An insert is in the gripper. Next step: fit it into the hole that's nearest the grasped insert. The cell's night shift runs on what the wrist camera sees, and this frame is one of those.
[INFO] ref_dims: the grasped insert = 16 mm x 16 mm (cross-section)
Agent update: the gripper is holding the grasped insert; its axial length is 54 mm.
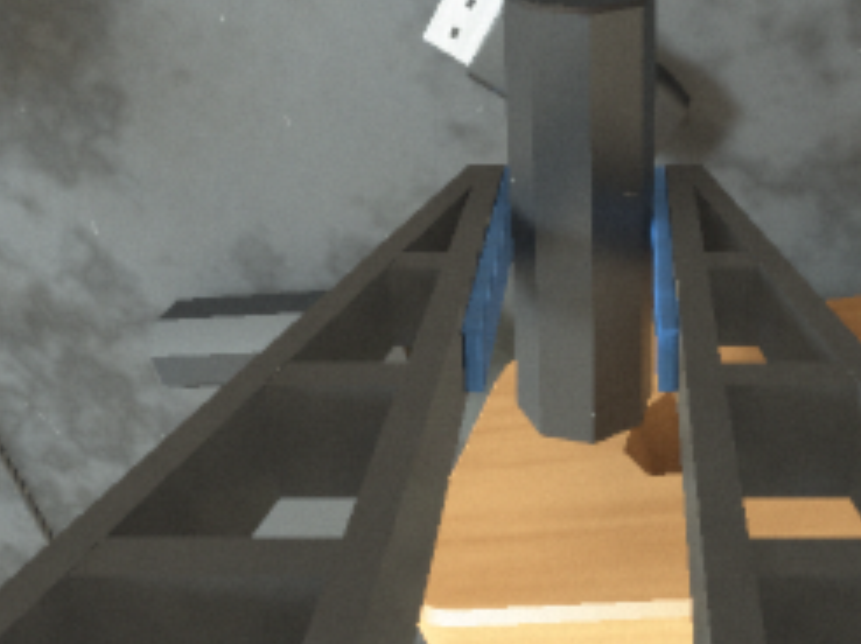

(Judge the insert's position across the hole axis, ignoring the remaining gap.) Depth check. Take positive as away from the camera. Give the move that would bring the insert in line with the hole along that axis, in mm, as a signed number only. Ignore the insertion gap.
+3.6

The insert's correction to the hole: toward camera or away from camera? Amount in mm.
Away from camera, 3.6 mm.

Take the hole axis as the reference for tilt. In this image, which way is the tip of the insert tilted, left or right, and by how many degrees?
Left, 18 degrees

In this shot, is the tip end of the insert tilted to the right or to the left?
It's tilted to the left.

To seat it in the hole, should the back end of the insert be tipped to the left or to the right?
left

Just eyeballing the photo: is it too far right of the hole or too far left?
It's too far left.
